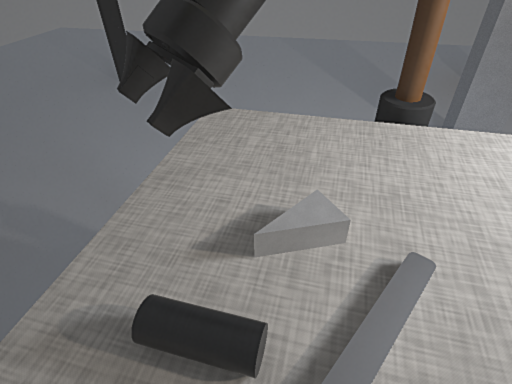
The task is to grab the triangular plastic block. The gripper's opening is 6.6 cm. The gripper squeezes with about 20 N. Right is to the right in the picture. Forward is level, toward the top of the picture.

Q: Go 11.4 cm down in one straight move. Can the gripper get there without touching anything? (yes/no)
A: yes
